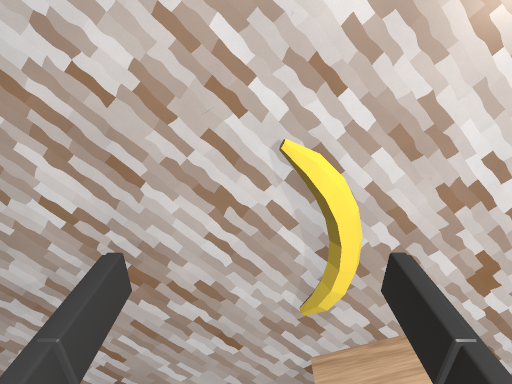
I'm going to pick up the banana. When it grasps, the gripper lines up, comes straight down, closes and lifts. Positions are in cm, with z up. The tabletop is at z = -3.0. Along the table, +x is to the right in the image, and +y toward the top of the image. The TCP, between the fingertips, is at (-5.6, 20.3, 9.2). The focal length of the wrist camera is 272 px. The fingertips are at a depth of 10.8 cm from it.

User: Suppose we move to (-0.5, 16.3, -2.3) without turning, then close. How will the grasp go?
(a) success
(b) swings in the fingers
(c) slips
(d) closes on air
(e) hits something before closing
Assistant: a

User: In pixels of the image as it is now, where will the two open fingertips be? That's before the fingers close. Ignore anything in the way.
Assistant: (257, 217) and (377, 217)

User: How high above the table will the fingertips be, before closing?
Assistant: 0.7 cm
